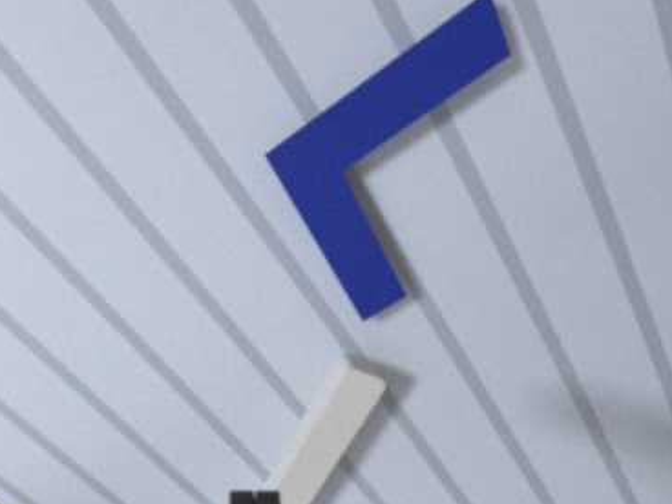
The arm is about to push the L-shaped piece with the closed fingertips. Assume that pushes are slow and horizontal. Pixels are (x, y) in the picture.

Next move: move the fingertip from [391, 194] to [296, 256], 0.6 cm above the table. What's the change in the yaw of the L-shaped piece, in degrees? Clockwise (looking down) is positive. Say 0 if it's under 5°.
25
